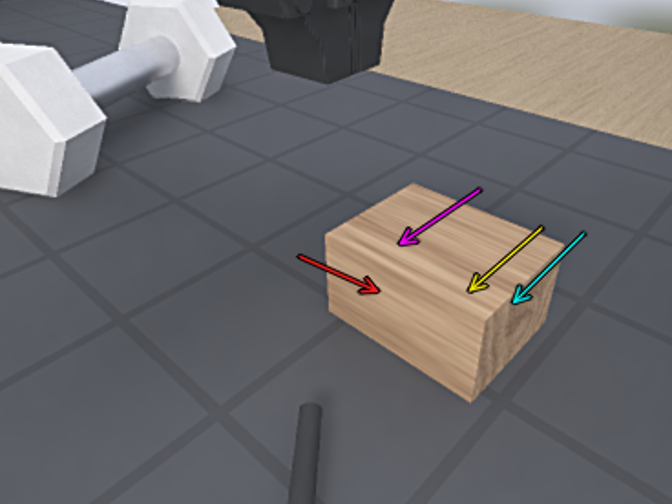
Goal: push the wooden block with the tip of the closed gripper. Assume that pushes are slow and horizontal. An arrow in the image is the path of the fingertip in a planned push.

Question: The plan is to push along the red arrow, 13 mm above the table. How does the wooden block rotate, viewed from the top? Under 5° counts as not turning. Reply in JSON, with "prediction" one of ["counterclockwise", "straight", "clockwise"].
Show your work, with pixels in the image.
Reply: The push goes from (299, 256) to (376, 291).
In the image, it goes mostly right.
The center of mass is at (438, 279). Projected to the push's height, it's at (437, 286).
The push's line passes below the center of mass.
Pushing right, below the center of mass, turns it counterclockwise.
Answer: {"prediction": "counterclockwise"}
